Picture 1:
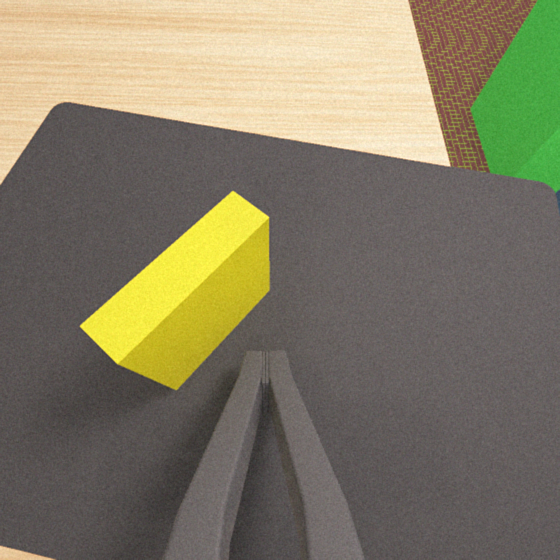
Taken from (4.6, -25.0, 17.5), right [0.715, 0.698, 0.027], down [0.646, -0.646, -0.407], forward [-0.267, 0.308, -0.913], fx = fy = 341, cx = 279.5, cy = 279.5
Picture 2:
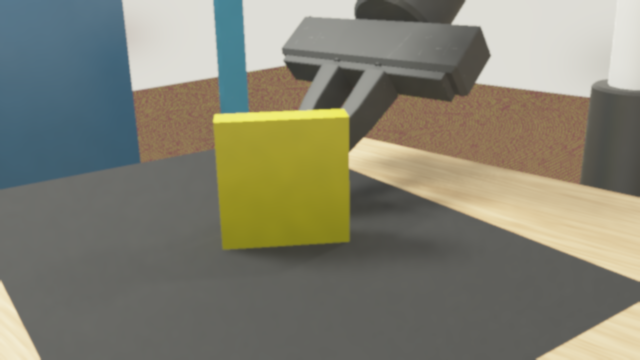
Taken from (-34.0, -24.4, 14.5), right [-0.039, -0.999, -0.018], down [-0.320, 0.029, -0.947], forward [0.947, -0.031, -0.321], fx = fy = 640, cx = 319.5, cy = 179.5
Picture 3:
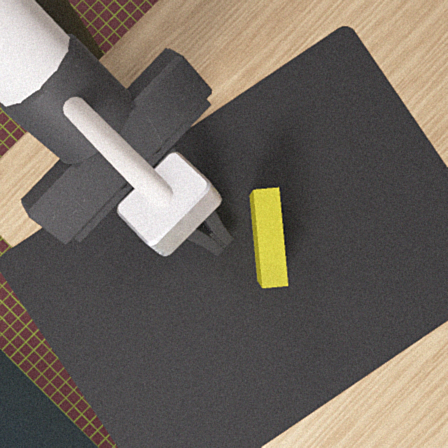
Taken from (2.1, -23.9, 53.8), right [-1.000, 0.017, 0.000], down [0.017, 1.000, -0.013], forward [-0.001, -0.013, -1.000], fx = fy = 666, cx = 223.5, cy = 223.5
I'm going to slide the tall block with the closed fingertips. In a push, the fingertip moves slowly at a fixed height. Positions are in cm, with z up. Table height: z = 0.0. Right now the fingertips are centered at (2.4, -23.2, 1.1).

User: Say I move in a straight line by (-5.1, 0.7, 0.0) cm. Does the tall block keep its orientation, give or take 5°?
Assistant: No
